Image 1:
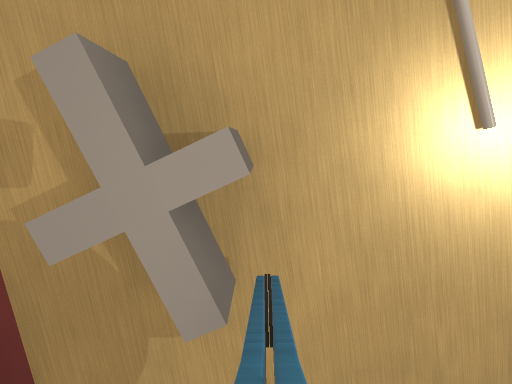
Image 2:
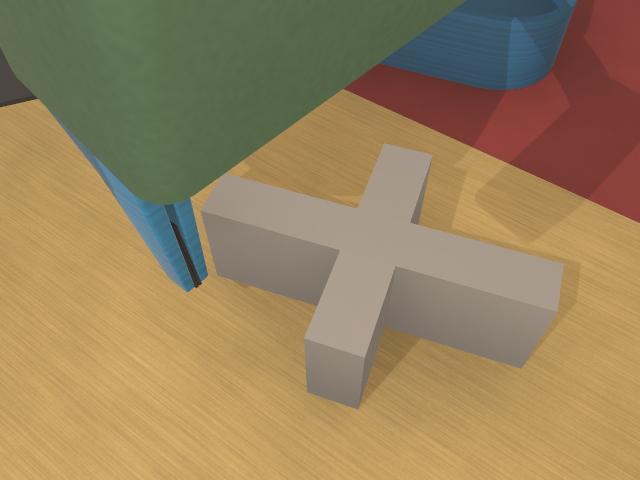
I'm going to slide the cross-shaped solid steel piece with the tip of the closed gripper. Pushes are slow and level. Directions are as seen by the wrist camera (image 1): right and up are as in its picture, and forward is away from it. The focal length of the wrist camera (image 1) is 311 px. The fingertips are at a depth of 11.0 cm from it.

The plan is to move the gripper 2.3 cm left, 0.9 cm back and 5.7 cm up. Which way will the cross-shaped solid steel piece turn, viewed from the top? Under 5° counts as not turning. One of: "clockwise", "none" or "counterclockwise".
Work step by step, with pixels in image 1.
The push goes from (267, 284) to (199, 118).
In image 1, it goes mostly up.
The center of mass is at (153, 190). Projected to the push's height, it's at (147, 193).
The push's line passes right of the center of mass.
Pushing up, right of the center of mass, turns it counterclockwise.
Answer: counterclockwise

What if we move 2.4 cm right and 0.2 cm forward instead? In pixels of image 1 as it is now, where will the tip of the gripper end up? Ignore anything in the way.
(333, 282)

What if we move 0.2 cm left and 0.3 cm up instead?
(263, 274)
